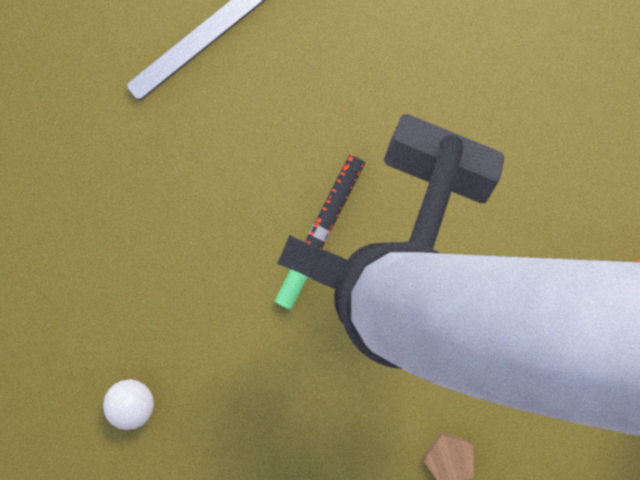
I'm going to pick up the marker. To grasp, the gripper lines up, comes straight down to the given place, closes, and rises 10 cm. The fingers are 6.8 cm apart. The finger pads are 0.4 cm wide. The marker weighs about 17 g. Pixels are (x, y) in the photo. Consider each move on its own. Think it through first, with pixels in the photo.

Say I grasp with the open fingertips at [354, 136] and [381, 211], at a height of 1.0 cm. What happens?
Way in: clear.
The fingers overlap it by 0.6 cm from their tips.
They meet a corner or a slope.
That's too steep for friction to hold.
Answer: It slips out as the fingers close.

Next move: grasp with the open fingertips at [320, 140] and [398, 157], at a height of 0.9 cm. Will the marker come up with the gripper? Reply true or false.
Way in: clear.
Between the pads: nothing. They close 0.4 cm to the side of it.
Answer: false

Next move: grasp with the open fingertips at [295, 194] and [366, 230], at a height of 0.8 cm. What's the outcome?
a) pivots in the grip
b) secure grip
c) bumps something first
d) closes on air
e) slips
Way in: clear.
The fingers overlap it by 0.8 cm from their tips.
Width at the pads: 1.5 cm
Once gripped, the pads press on it about 5° from head-on.
Weight: about 17 g
Center of mass: [320, 232], 1.9 cm horizontally from the middle of where it's gripped
The pads can hold that.
Answer: b

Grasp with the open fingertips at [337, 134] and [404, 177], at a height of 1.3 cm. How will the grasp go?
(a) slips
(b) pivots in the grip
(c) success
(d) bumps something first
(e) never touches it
Way in: clear.
Between the pads: nothing. They close 0.5 cm to the side of it.
Answer: e
